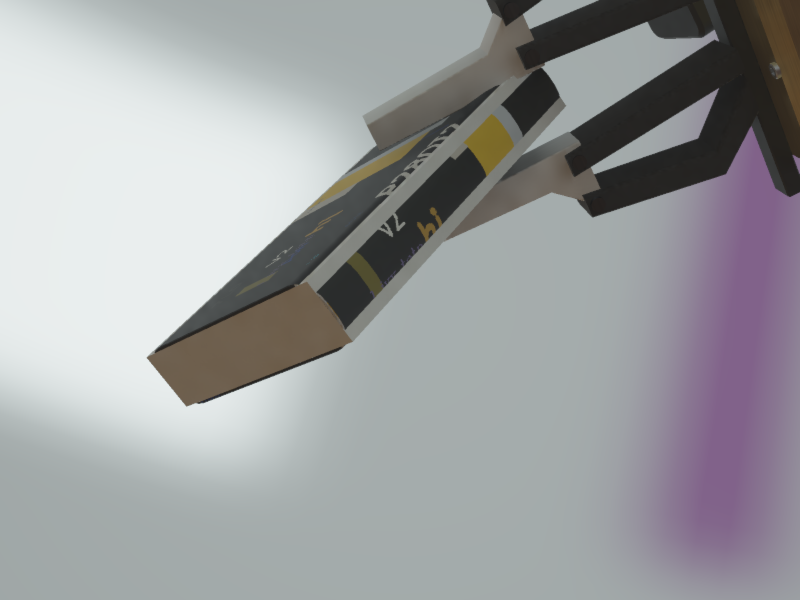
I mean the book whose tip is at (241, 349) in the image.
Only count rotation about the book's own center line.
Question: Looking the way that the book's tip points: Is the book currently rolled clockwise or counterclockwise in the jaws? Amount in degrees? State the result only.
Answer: 12° clockwise
